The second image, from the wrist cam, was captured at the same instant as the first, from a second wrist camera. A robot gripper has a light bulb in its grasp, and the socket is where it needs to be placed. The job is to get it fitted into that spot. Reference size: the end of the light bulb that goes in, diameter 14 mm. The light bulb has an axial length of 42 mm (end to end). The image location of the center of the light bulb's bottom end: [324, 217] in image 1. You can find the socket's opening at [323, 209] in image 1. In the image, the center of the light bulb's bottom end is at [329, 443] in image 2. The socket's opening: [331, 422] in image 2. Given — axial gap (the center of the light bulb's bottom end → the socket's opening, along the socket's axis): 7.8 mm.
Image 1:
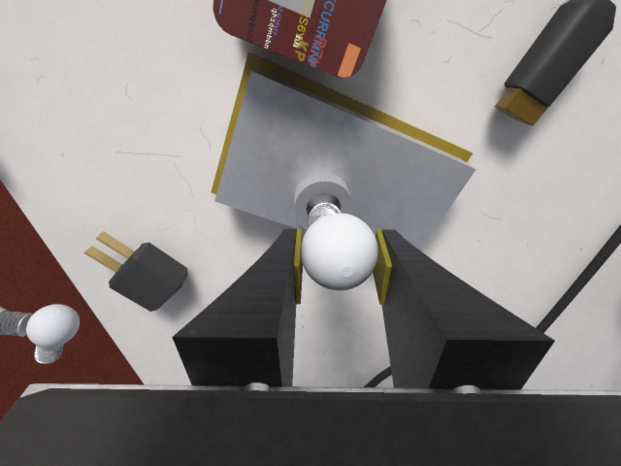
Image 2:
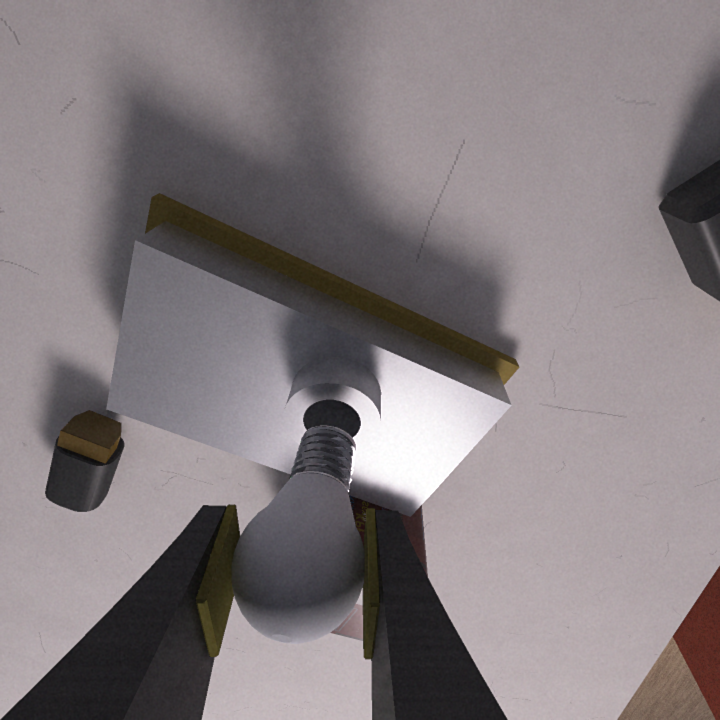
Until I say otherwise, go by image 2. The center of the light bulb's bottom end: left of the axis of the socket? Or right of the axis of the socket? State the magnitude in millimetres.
0.2 mm right
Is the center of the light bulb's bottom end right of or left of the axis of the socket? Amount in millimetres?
0.2 mm right
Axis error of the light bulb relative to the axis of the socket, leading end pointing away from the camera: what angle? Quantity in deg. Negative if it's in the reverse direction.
-6
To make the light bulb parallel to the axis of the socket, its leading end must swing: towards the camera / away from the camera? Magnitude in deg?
6° away
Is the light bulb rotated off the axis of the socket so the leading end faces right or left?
right
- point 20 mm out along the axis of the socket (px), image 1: [327, 232]
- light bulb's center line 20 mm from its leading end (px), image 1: [333, 238]
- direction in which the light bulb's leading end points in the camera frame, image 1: [-0.12, -0.42, 0.90]
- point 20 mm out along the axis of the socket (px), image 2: [322, 483]
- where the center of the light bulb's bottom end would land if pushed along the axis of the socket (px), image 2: [332, 421]
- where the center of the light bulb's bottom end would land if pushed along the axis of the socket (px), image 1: [323, 209]
